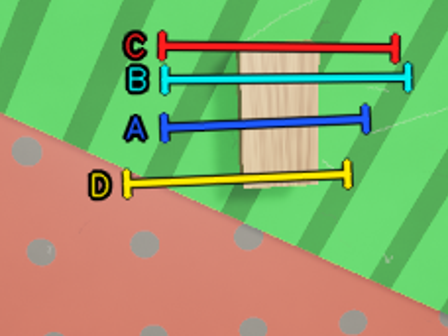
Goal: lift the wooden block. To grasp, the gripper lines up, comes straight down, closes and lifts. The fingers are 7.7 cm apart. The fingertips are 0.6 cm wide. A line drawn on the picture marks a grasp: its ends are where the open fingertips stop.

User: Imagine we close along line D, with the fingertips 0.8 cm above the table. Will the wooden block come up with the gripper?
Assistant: No.
